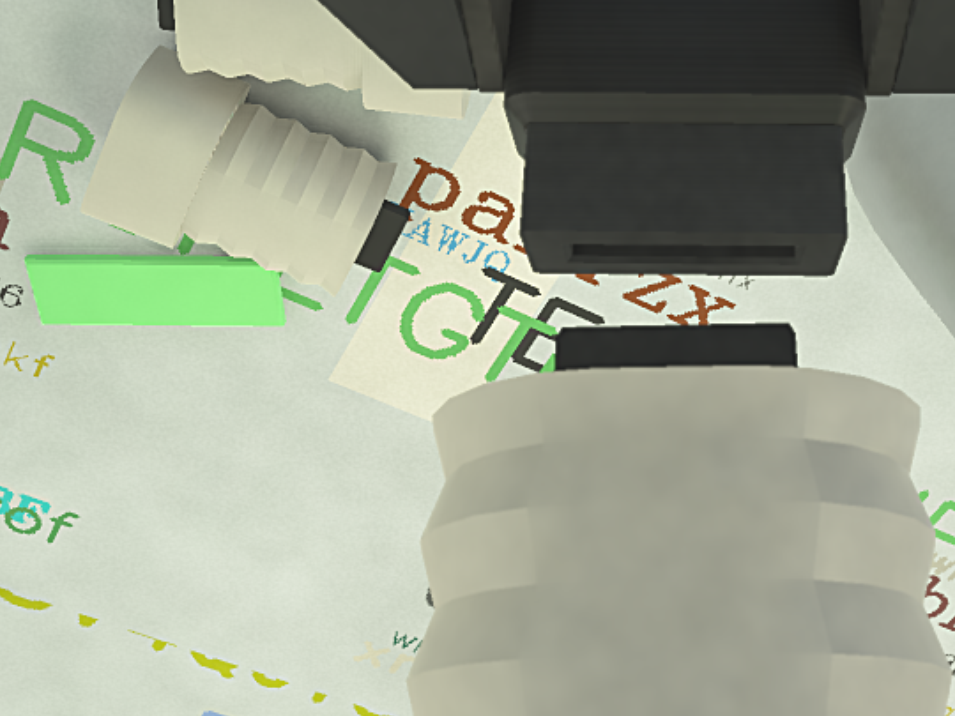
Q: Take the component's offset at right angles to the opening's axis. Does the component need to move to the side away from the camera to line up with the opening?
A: Yes

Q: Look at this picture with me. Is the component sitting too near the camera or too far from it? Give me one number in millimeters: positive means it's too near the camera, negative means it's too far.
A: +2 mm

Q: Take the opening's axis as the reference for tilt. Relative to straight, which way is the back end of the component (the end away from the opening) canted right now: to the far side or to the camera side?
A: Camera side
